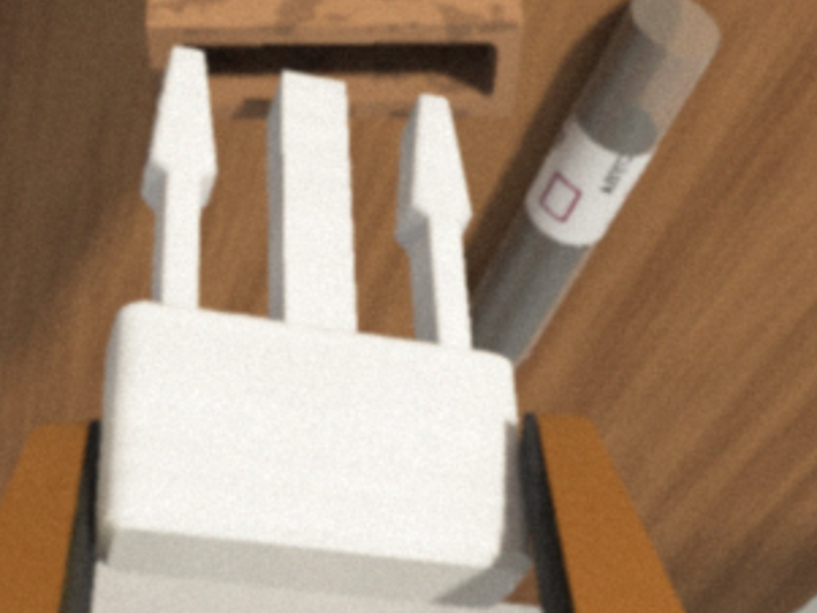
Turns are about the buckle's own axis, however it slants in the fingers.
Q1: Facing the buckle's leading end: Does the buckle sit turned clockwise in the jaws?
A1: No

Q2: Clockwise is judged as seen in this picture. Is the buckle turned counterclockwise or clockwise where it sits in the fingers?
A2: Clockwise

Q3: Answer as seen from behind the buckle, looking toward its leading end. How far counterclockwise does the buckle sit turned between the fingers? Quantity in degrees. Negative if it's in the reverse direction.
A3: -16

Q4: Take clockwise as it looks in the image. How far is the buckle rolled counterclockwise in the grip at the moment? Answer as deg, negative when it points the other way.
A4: -16
